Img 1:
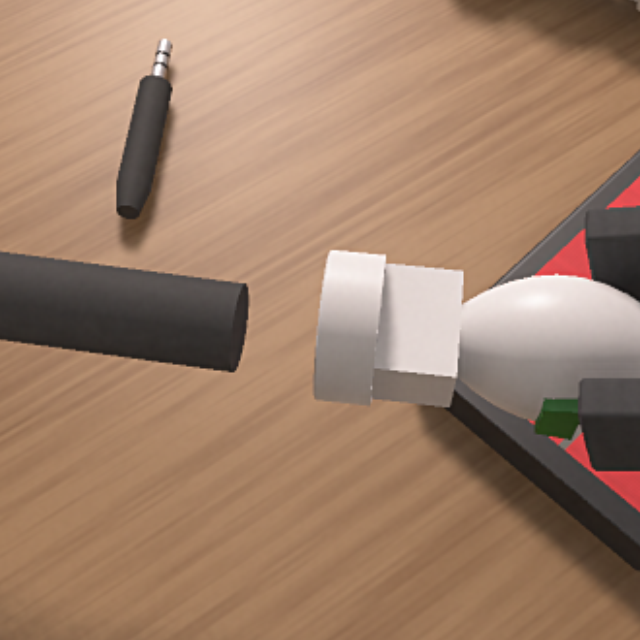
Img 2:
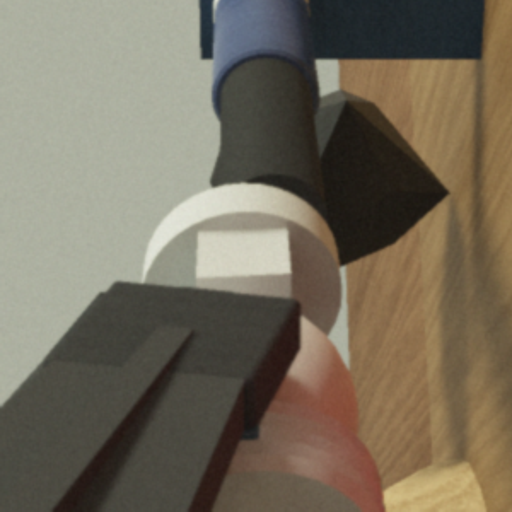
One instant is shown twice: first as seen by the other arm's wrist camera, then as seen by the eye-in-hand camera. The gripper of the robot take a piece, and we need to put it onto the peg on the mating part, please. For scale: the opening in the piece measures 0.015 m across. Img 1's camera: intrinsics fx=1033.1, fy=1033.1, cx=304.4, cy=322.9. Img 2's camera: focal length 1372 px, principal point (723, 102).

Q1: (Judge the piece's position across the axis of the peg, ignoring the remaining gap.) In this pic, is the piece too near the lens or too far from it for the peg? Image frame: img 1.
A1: Too near
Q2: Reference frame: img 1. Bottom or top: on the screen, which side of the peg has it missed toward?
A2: top
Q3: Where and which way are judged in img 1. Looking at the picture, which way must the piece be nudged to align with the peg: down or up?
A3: Down
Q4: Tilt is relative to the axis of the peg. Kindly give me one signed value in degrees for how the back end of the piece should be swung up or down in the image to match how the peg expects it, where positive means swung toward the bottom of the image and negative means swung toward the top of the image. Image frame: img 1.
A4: +1.6°
